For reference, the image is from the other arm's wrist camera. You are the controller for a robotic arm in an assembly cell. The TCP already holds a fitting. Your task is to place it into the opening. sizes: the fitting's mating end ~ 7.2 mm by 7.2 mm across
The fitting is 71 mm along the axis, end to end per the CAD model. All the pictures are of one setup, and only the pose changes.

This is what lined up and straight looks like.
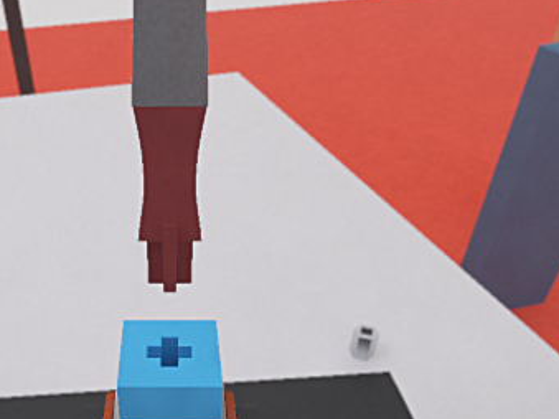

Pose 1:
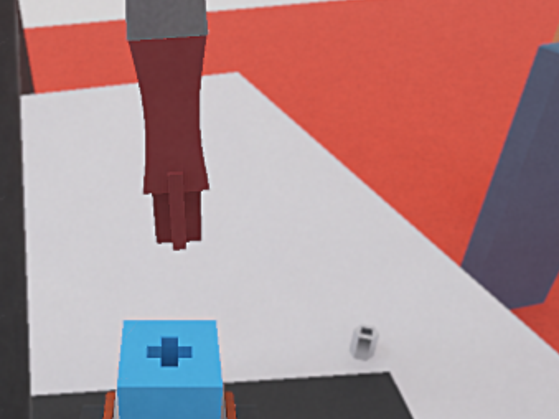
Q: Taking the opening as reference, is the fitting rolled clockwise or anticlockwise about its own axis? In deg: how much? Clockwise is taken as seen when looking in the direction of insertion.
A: Anticlockwise, 1°
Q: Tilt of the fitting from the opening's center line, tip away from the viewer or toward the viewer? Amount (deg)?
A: Toward, 3°
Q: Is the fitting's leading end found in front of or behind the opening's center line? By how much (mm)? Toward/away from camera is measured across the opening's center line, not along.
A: Behind, 0.1 mm
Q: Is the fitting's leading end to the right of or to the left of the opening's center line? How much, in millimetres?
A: Right, 1.4 mm

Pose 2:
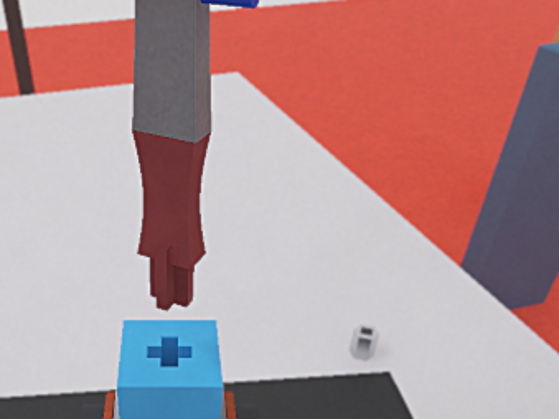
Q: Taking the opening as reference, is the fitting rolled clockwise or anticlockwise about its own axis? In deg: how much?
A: Clockwise, 28°
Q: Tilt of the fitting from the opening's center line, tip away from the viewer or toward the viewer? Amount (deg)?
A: 0°
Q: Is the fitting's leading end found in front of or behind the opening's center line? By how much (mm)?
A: Behind, 0.4 mm
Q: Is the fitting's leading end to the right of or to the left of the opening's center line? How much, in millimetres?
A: Right, 0.3 mm

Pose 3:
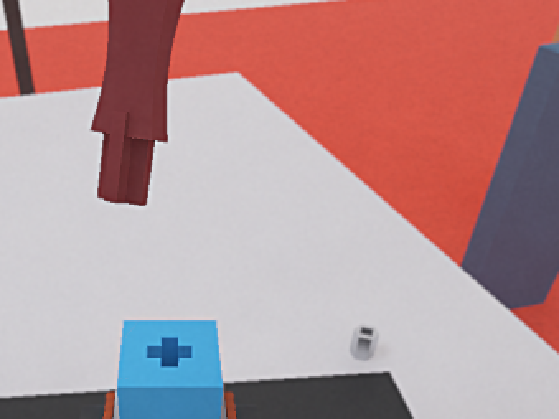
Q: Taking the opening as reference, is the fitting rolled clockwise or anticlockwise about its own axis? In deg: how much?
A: Clockwise, 25°
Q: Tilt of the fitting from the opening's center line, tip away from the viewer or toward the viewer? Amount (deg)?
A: Toward, 22°
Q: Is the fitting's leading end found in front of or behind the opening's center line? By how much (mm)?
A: In front, 1.6 mm
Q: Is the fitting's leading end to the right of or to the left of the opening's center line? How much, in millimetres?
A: Left, 7.1 mm

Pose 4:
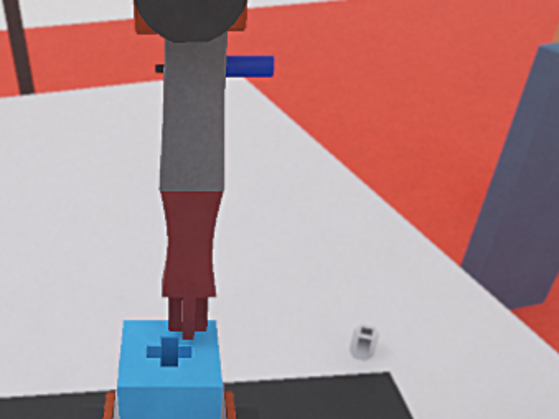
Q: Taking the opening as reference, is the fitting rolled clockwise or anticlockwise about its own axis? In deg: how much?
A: 0°
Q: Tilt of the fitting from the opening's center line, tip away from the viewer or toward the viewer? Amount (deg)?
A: 0°
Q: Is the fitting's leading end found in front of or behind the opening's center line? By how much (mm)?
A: Behind, 5.0 mm
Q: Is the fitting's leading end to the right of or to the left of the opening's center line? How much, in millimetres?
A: Right, 3.2 mm

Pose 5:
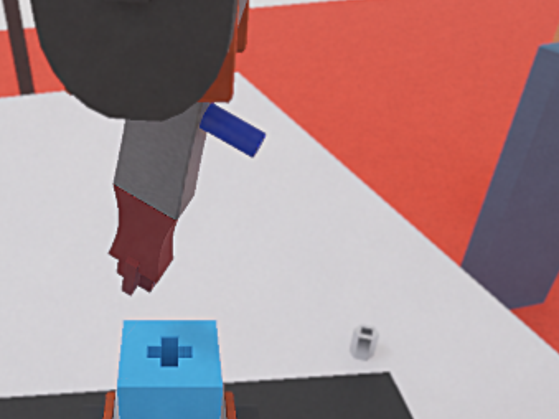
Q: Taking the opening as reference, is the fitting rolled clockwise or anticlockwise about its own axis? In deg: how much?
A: Clockwise, 28°
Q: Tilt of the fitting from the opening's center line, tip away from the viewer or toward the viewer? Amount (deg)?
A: Away, 31°
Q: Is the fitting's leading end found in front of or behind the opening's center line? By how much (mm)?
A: Behind, 7.6 mm
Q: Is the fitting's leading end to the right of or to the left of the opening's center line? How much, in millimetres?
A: Left, 5.8 mm

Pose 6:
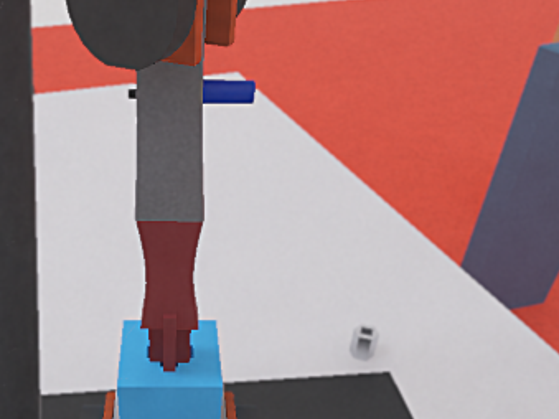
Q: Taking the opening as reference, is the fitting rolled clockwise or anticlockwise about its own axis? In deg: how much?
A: Clockwise, 1°
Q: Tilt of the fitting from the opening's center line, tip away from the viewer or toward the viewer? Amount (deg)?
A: 0°
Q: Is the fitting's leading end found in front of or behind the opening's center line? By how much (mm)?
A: In front, 2.4 mm
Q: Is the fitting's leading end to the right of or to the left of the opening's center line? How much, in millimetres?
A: 0.0 mm

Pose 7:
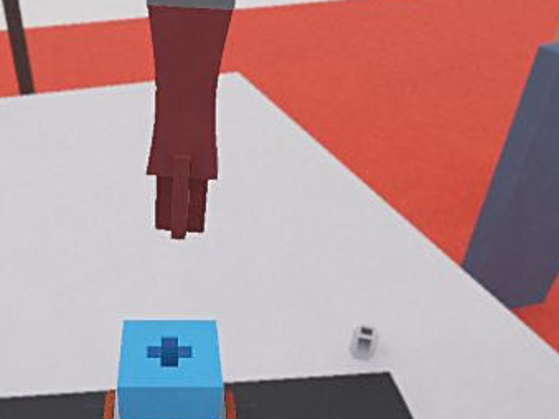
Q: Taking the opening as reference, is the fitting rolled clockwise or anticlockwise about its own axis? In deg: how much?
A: Clockwise, 5°
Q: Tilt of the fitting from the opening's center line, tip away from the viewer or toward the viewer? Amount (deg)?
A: Toward, 1°
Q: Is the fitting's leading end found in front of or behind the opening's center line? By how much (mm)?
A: In front, 3.6 mm
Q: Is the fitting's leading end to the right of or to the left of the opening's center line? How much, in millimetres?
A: Right, 1.5 mm
